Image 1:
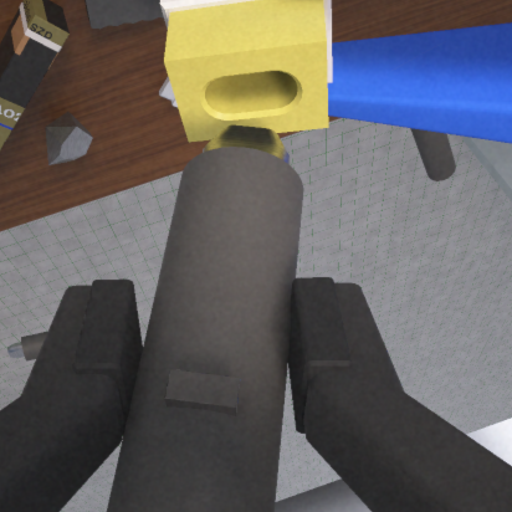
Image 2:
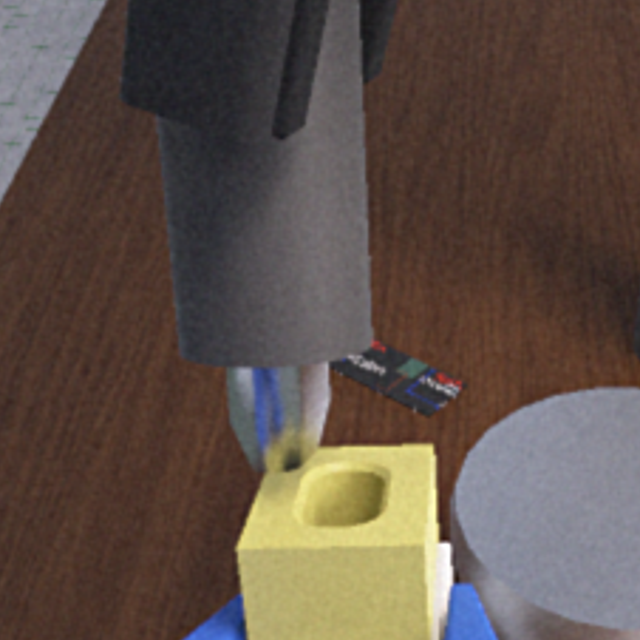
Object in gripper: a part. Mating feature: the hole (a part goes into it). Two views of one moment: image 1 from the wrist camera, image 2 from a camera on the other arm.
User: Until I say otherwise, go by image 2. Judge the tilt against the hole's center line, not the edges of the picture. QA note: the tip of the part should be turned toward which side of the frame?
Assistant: Right
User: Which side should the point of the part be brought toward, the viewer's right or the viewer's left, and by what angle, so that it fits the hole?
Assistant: The viewer's right, 2°
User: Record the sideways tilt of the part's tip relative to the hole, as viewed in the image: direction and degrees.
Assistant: Left, 2°
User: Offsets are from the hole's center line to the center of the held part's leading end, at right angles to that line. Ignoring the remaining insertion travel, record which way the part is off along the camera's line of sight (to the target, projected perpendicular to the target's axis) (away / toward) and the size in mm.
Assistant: Away, 1.9 mm
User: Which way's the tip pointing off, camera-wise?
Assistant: Toward the camera.
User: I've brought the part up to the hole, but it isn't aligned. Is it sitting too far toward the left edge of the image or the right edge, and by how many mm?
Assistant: The left edge, 6.0 mm
